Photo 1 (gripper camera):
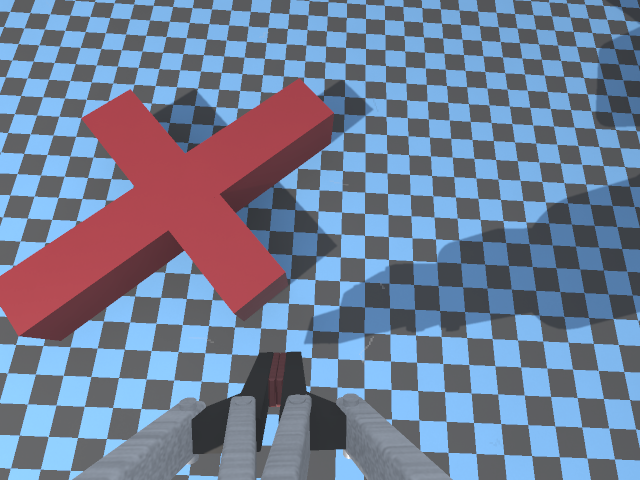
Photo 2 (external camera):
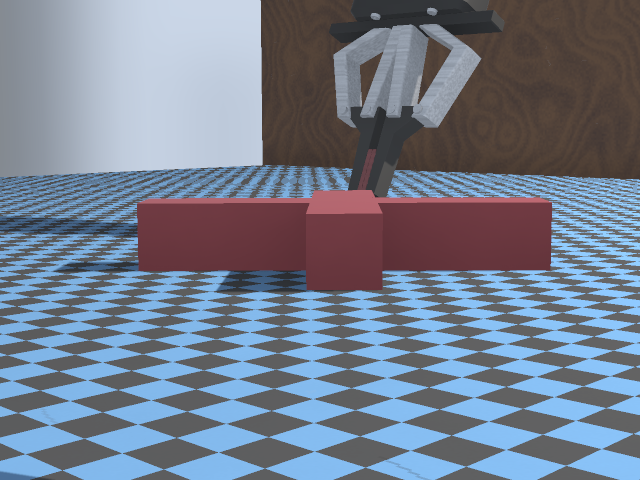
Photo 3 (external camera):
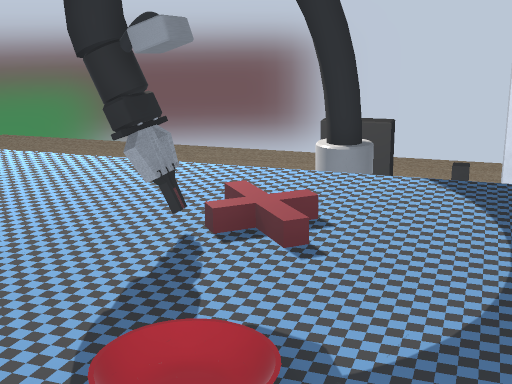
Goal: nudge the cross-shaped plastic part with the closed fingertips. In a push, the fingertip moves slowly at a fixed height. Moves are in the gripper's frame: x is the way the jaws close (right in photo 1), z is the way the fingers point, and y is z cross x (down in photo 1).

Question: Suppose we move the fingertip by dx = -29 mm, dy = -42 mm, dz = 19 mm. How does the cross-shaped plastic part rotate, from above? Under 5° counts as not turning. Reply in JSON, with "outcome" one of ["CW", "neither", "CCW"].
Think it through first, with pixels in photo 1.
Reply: The push goes from (280, 364) to (213, 252).
In photo 1, it goes mostly up.
The center of mass is at (186, 202). Projected to the push's height, it's at (180, 195).
The push's line passes through the center of mass.
Pushing up, through the center of mass, slides it with almost no turn.
Answer: {"outcome": "neither"}
